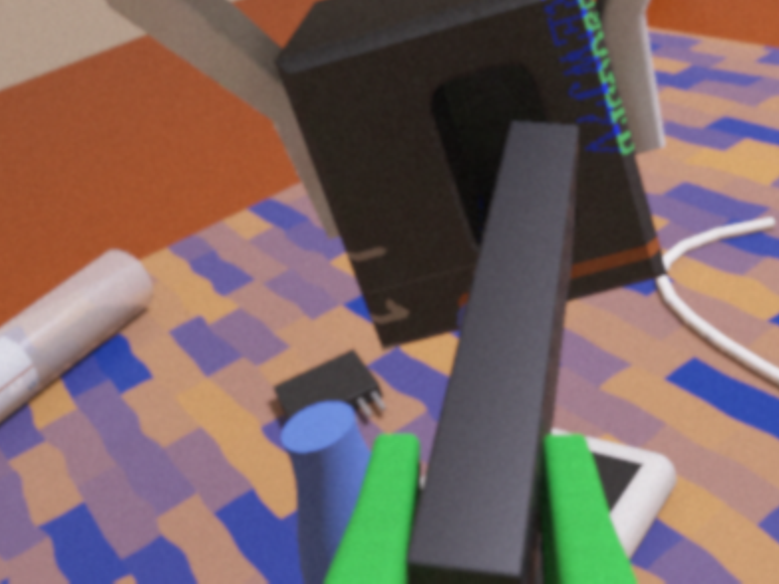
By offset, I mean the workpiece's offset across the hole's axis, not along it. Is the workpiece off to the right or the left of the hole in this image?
The right

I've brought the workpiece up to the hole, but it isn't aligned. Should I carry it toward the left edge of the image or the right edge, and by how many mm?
The left edge, 4.5 mm

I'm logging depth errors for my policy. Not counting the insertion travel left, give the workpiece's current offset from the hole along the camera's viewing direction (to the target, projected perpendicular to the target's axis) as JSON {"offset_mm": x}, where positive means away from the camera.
{"offset_mm": -1.0}

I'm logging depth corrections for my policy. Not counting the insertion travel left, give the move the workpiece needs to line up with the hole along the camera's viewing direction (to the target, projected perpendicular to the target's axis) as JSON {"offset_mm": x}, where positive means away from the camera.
{"offset_mm": 1.0}

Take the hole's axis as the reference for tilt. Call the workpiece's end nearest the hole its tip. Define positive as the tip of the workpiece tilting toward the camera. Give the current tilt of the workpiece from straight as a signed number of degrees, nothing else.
9

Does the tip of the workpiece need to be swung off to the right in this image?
No.

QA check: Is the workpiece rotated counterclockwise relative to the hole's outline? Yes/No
No
